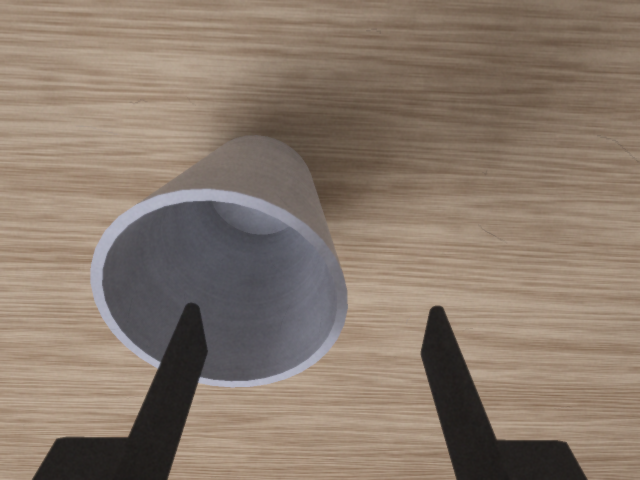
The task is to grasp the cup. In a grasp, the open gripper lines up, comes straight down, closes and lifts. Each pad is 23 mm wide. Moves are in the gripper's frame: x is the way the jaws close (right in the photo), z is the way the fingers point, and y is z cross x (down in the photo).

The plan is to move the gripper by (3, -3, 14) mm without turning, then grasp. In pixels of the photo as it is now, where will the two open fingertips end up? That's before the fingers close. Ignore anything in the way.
(223, 292) and (425, 294)

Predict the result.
It's held firmly, and lifts cleanly.

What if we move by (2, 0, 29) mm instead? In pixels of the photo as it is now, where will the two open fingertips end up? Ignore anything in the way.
(228, 273) and (411, 275)

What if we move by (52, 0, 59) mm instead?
(352, 235) and (508, 237)

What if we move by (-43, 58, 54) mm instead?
(162, 335) and (298, 336)

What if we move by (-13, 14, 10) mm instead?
(181, 335) and (376, 337)

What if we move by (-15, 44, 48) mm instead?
(211, 322) and (356, 324)

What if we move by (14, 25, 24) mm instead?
(262, 332) and (434, 334)
